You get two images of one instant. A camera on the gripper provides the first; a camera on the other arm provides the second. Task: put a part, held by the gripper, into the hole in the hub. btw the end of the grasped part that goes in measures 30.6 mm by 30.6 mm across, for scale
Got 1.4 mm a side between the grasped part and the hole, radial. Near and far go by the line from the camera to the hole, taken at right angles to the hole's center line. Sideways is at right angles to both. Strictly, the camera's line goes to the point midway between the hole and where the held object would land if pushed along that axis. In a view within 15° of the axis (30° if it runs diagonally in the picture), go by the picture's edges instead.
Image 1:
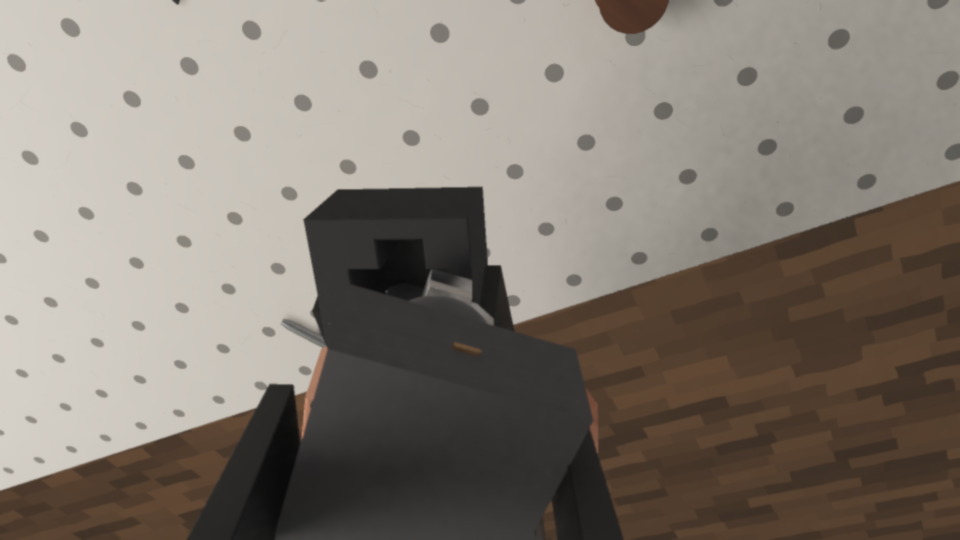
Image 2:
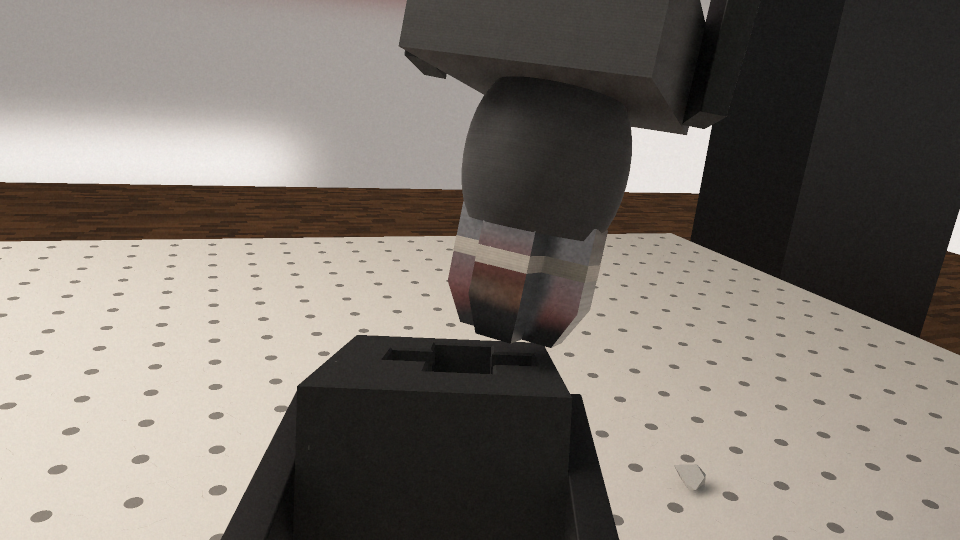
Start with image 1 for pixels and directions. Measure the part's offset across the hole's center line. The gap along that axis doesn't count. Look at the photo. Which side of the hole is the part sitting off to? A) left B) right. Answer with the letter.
B
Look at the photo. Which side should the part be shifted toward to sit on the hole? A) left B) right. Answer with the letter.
A
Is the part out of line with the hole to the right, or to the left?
right
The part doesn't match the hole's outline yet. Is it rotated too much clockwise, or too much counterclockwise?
It's rotated too much clockwise.
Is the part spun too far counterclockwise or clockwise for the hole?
Clockwise
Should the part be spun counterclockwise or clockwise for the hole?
Counterclockwise
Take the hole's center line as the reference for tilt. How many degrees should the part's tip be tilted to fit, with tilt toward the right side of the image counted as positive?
9°
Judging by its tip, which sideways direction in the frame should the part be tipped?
Right
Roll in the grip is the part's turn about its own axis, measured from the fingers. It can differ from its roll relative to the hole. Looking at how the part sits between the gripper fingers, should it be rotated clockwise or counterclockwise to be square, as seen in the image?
Counterclockwise
